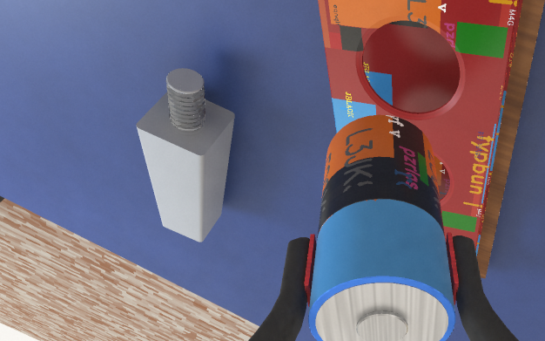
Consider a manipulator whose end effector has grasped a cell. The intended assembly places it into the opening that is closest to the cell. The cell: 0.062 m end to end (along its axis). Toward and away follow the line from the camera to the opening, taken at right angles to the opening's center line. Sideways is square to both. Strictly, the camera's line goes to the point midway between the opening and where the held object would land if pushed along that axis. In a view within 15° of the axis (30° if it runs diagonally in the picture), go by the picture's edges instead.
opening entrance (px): (409, 72)
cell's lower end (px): (380, 161)
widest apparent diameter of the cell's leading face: 107 px
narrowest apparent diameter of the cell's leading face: 88 px
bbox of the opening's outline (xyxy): [361, 22, 459, 115]
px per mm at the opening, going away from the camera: 2.6
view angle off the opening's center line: 35°
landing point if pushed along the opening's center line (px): (409, 99)
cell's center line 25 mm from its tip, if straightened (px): (353, 220)
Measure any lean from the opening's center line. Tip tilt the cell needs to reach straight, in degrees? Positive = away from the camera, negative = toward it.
-12°
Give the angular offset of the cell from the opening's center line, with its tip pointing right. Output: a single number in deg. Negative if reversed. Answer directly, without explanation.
-15
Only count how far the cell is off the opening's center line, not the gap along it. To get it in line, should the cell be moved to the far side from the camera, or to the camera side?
To the camera side, 9.6 mm.
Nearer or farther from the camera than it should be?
farther
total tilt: 19°
